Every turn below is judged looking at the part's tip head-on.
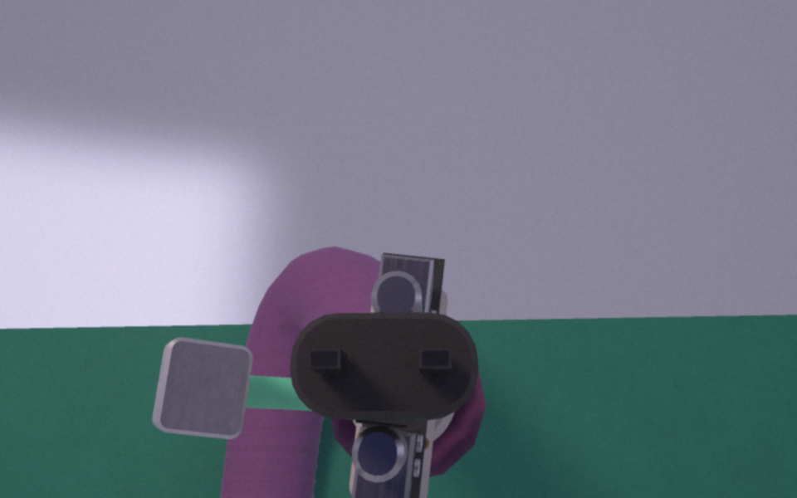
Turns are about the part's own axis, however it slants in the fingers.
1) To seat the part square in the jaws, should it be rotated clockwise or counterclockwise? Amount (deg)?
Clockwise, 6.6°
